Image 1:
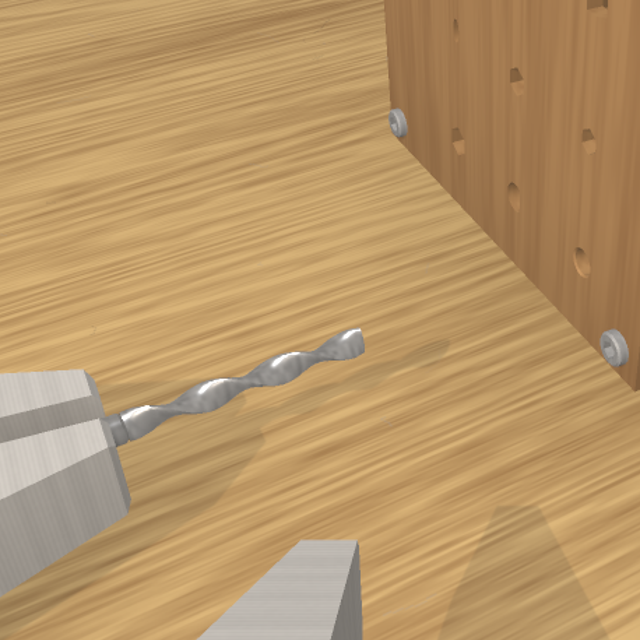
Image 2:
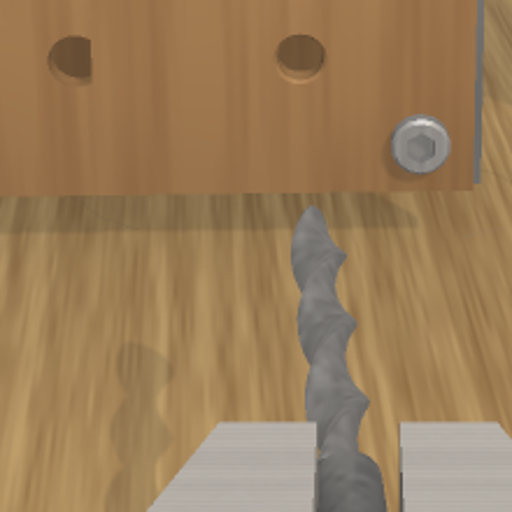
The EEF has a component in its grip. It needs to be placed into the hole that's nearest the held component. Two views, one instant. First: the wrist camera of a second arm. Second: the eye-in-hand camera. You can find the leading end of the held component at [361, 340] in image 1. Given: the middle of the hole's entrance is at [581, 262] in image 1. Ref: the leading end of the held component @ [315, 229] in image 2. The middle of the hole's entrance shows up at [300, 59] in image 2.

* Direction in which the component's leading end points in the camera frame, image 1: [0.85, -0.32, 0.41]
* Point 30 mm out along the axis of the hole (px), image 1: [416, 317]
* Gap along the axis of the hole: 39.6 mm
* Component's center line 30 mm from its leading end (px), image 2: [340, 428]
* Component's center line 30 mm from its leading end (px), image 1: [166, 411]
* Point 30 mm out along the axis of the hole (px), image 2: [301, 181]
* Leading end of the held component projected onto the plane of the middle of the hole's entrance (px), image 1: [585, 265]
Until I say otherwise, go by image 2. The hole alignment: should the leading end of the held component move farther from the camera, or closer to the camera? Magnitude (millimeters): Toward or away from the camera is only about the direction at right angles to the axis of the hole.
0.0 mm
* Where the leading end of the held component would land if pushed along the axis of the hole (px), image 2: [310, 58]
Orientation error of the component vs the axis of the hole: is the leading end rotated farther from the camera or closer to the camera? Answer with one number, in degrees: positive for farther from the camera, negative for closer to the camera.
0
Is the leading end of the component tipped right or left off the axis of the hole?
Left
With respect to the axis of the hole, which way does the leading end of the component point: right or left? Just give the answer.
Left
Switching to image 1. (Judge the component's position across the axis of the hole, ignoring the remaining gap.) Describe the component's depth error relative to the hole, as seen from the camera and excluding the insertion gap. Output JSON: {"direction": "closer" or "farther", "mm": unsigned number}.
{"direction": "closer", "mm": 0.8}
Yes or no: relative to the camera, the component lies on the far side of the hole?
No
